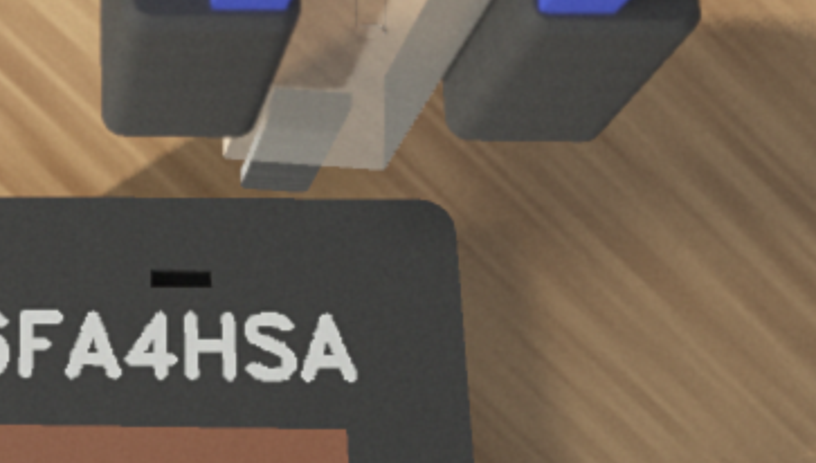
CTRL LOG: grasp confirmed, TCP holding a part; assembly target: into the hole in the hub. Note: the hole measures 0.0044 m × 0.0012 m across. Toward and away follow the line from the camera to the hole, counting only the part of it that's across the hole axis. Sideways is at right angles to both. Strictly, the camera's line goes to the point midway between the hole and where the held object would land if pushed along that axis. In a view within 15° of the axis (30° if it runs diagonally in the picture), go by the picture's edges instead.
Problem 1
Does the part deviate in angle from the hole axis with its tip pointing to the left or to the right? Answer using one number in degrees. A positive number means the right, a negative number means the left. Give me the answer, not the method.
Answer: -1

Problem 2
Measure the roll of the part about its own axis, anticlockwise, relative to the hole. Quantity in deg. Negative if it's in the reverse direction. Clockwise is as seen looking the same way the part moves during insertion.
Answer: -4

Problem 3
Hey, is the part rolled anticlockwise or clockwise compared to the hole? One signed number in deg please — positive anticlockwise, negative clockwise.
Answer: -4

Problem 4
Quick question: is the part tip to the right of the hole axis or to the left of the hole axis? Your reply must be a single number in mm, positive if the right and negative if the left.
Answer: 4

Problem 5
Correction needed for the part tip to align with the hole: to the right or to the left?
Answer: Left

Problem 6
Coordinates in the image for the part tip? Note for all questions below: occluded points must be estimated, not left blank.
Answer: [272, 184]

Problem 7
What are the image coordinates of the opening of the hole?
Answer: [181, 278]

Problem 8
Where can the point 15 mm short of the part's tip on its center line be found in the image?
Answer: [312, 98]

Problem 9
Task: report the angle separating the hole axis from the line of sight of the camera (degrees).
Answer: 17

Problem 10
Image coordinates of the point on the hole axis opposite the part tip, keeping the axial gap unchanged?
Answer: [214, 169]

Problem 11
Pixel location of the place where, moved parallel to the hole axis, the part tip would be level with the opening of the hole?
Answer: [229, 291]
